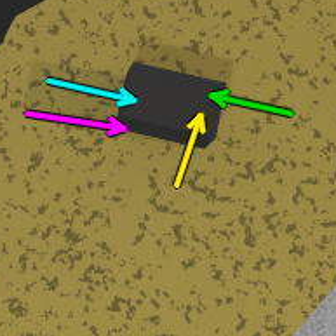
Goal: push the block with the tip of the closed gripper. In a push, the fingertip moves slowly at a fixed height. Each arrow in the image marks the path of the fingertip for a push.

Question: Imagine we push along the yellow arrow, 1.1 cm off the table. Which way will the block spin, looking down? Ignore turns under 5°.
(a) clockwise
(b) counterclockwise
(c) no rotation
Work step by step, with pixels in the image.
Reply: The push goes from (176, 185) to (200, 115).
In the image, it goes mostly up.
The center of mass is at (169, 105).
The push's line passes right of the center of mass.
Pushing up, right of the center of mass, turns it counterclockwise.
Answer: b
